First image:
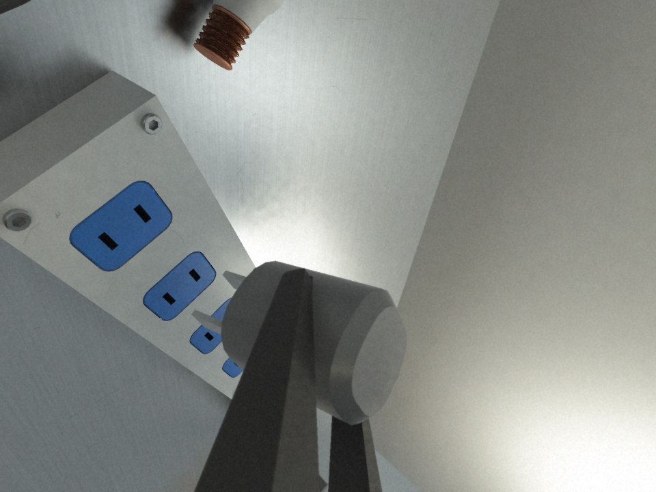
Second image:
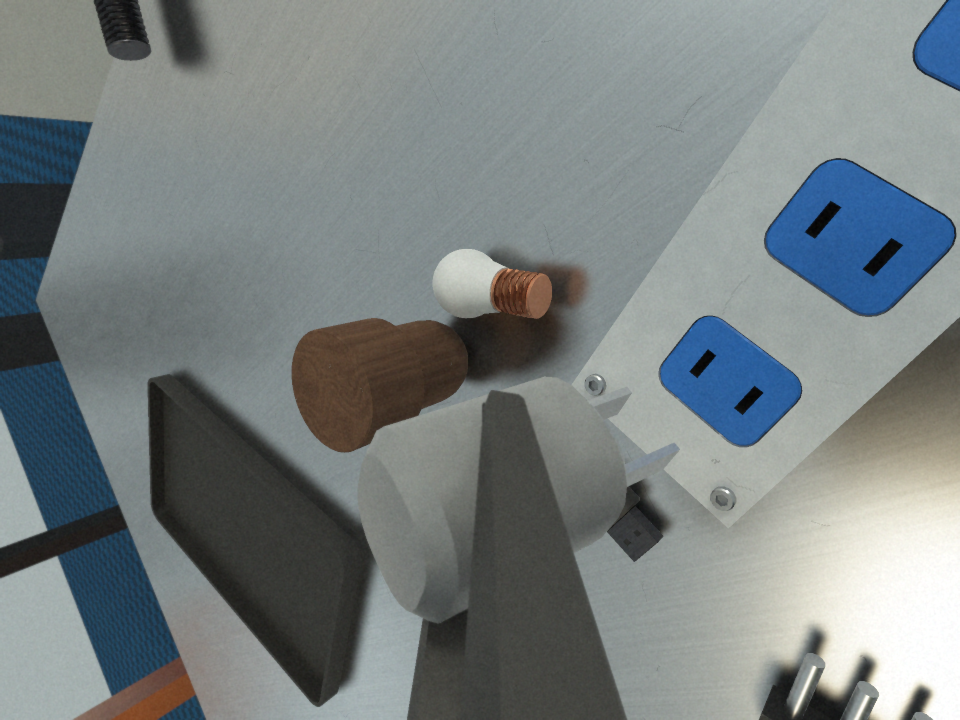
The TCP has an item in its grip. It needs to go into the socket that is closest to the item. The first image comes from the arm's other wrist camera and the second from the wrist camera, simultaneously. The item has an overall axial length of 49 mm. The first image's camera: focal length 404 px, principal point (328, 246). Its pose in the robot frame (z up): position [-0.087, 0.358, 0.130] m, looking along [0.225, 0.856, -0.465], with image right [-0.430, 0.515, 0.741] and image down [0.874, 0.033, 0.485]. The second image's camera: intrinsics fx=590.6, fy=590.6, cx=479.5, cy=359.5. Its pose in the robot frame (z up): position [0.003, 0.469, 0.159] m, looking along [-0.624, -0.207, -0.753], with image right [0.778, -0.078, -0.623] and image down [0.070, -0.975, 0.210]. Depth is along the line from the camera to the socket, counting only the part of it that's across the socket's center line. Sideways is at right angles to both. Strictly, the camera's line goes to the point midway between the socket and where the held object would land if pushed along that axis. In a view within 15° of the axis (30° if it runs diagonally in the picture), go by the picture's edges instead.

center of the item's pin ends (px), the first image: (214, 298)
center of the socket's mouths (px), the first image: (125, 227)
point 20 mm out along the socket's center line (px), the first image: (161, 260)
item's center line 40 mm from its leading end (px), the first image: (341, 346)
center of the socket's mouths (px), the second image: (725, 381)
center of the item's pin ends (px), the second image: (646, 427)
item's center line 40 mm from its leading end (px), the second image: (449, 507)
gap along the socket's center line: 41.5 mm
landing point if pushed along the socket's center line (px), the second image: (720, 373)
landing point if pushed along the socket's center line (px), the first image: (132, 225)
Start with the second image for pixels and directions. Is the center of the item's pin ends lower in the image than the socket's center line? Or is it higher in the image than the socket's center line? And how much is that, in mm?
higher, 1.8 mm
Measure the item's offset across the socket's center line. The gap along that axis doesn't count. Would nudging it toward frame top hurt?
Yes
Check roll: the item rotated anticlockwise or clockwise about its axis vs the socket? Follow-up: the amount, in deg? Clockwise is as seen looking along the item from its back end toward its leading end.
clockwise, 1°
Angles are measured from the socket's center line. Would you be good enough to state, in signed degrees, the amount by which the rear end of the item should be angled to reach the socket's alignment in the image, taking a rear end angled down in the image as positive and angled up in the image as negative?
-5°
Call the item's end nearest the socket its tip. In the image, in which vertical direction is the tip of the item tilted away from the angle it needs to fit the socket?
Up
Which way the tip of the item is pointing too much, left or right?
It points too much to the right.
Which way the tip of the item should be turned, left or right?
It should be turned to the left.
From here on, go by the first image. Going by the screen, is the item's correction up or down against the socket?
The correction is down on the screen.
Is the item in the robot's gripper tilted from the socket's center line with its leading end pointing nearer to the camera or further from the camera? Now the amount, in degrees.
further, 13°
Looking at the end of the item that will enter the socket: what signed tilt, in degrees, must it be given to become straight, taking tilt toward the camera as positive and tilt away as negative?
13°
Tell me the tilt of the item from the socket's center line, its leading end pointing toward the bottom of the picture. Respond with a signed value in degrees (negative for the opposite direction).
14
